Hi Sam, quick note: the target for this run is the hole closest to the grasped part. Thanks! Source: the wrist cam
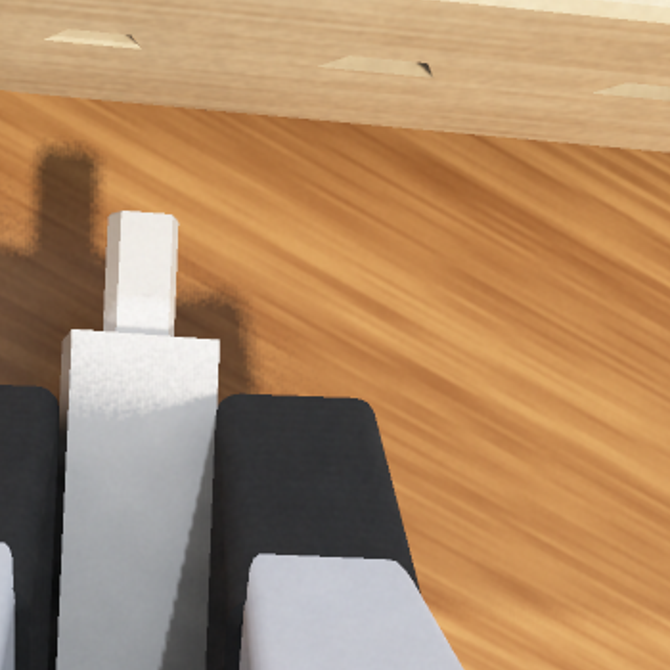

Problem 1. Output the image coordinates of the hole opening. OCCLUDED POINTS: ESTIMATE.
(96,38)
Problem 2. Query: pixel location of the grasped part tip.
(145,214)
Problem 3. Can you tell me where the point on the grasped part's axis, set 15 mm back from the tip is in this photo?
(134,472)
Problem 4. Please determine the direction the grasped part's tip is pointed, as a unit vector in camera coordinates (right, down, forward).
[0.05, -0.99, 0.09]
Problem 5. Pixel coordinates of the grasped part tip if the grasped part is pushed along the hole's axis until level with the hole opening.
(152,59)
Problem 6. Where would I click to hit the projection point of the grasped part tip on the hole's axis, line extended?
(89,197)
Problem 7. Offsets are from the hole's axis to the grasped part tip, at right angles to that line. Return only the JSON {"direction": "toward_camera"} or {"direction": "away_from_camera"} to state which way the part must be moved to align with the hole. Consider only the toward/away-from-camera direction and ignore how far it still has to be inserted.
{"direction": "toward_camera"}
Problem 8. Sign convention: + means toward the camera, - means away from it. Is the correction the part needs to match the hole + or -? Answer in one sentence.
The correction is +.
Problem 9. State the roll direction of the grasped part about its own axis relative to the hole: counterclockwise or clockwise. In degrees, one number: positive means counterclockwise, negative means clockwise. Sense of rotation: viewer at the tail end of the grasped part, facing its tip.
0
